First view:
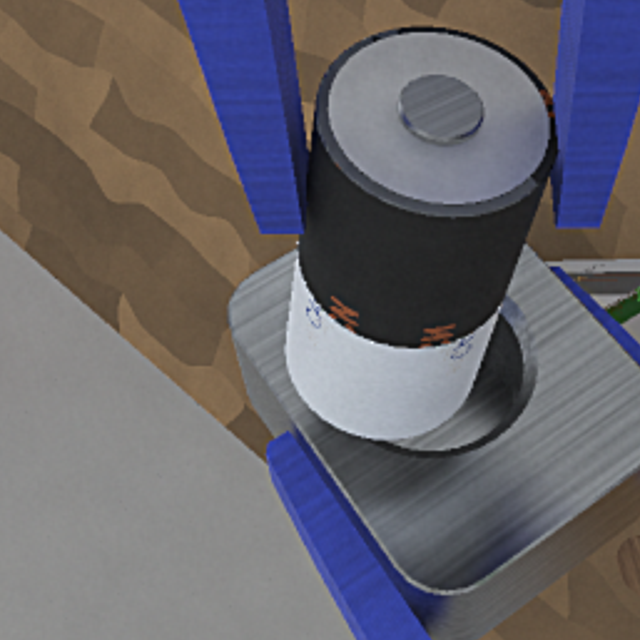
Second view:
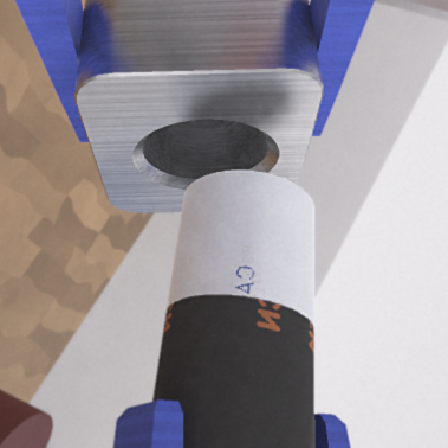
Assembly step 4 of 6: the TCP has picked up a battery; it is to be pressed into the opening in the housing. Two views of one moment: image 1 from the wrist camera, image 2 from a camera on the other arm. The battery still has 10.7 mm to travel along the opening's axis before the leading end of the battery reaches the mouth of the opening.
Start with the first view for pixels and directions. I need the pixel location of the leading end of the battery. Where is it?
[381, 351]

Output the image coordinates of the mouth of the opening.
[430, 357]

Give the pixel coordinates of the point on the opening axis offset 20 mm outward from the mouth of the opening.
[429, 283]

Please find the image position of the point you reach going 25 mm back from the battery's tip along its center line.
[407, 247]

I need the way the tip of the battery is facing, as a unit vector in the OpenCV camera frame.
[-0.14, 0.63, 0.76]

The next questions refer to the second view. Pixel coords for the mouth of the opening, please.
[205, 158]

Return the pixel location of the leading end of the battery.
[248, 204]

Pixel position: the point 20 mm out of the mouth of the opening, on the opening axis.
[208, 250]

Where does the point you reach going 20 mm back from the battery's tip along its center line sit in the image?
[240, 302]

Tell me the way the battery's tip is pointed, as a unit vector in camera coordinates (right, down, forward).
[0.14, -0.78, 0.62]

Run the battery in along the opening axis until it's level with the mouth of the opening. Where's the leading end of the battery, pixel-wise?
[244, 157]

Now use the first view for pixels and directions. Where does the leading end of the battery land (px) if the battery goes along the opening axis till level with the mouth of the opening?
[384, 388]

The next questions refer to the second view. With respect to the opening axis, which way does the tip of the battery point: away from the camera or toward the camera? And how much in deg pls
5° away

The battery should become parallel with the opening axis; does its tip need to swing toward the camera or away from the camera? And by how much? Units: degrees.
5° toward

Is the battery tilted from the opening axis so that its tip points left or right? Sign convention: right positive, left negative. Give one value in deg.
8

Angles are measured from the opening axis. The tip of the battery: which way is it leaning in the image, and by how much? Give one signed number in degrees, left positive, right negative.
-8°

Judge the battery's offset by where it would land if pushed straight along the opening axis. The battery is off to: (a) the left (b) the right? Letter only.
b

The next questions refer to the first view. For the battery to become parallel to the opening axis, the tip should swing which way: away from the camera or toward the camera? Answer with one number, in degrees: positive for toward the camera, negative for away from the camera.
0
